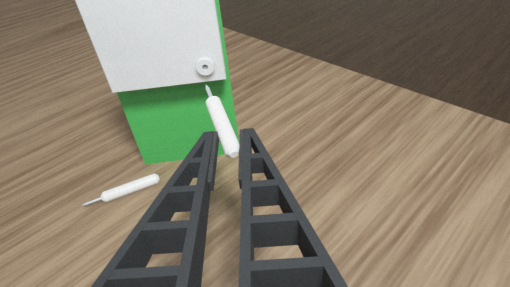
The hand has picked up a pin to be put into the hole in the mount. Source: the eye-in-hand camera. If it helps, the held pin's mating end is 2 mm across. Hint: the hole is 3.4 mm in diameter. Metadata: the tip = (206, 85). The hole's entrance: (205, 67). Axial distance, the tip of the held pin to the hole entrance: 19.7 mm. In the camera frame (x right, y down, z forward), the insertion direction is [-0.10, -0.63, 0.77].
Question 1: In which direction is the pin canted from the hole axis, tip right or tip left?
Left
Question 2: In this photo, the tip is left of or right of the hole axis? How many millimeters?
Right, 1 mm
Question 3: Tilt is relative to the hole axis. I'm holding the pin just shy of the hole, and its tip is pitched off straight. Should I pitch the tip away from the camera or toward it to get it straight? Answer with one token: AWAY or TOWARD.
AWAY
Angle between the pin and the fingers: 20°
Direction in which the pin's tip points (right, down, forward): [-0.33, -0.68, 0.65]
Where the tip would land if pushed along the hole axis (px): (206, 67)
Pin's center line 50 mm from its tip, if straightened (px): (204, 148)
